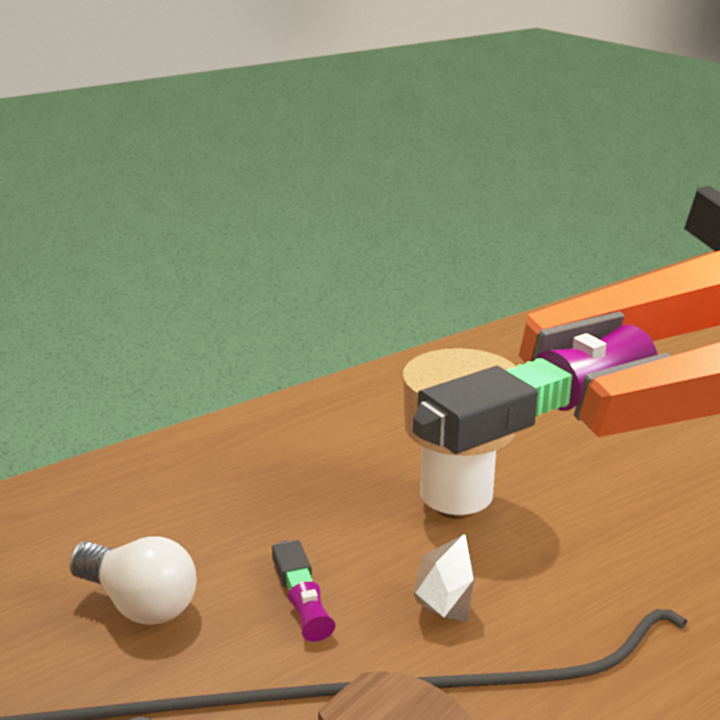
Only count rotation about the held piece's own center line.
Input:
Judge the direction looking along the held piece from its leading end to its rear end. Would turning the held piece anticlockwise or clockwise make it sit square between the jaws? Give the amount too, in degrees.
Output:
12 degrees clockwise
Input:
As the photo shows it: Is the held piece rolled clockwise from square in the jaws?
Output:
No
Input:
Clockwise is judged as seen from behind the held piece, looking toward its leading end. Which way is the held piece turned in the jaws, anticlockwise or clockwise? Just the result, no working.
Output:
Clockwise
